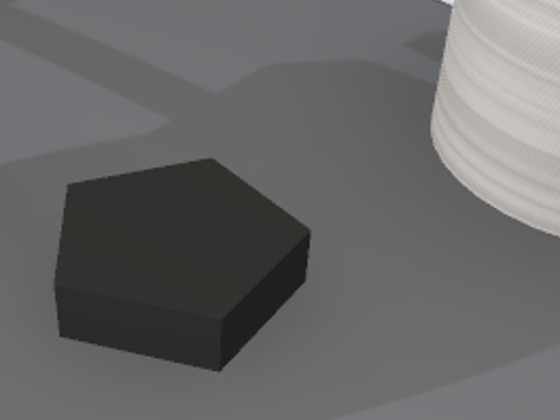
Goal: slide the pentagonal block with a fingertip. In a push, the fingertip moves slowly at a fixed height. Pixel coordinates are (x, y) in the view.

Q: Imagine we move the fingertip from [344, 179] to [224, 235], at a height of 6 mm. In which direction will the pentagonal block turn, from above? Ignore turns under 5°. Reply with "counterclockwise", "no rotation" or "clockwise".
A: no rotation
